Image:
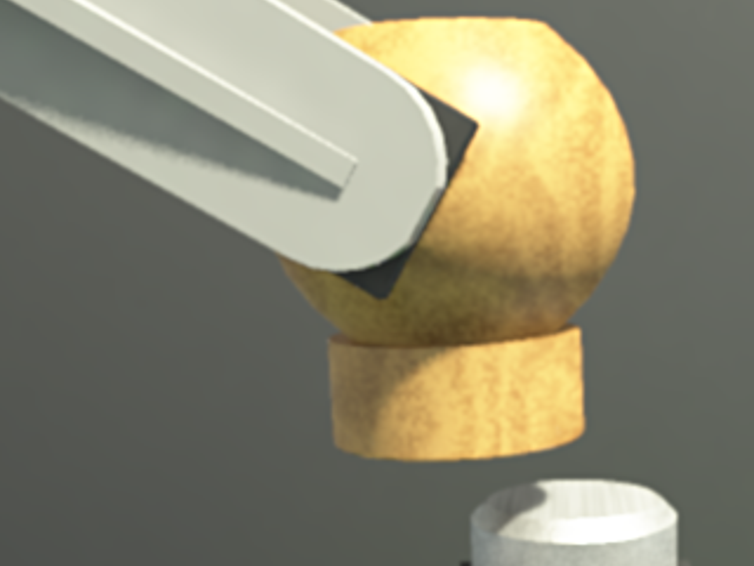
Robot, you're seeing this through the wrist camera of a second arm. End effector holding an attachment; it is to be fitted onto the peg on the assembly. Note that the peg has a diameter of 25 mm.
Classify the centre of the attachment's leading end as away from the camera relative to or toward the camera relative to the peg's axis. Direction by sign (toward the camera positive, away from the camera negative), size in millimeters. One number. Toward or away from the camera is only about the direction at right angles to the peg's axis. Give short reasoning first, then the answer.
Leading end at (459, 436), peg at (573, 499)
Gap along the axis ≈ 8.4 mm
Pushed straight on, it lands at (461, 505)
Its miss has a component of 3.4 px toward the camera
Scale that way ≈ 1.92 px/mm
Offset = 3.4 / 1.92 = 1.8 mm
Final answer: 1.8
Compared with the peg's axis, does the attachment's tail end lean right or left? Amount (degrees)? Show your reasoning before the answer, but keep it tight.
Leading end at (459, 436)
30 mm back along its center line: (447, 181)
If it were straight, that would be at (453, 181)
The difference has a component of 5.8 px left
At about 8.64 px/mm, that's 5.8 / 8.64 = 0.7 mm
Its tail end leans asin(0.7 / 30) = 1° that way, so its leading end points right
Final answer: Left, 1°
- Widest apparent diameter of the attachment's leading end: 247 px
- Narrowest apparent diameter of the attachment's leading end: 46 px
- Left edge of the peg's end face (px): (487, 501)
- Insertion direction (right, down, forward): [0.01, 0.99, 0.16]
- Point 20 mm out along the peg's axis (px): (571, 335)
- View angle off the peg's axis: 77°
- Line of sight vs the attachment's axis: 79°
